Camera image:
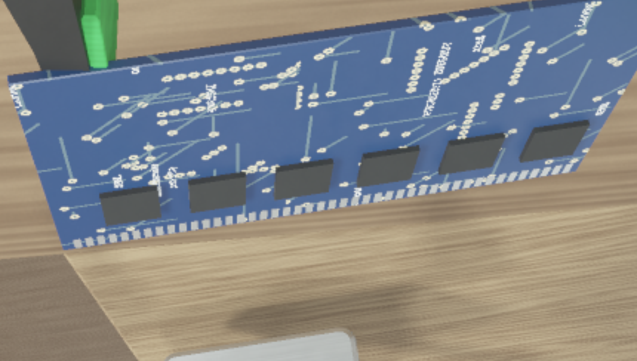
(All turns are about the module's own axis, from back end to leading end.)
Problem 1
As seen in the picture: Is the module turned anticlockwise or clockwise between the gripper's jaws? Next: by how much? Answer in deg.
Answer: 10.6° anticlockwise

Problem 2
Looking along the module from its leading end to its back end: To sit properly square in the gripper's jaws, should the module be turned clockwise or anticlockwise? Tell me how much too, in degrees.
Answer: 10.6° anticlockwise

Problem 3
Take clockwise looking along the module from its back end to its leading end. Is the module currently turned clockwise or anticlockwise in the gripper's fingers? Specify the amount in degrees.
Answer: 10.6° anticlockwise
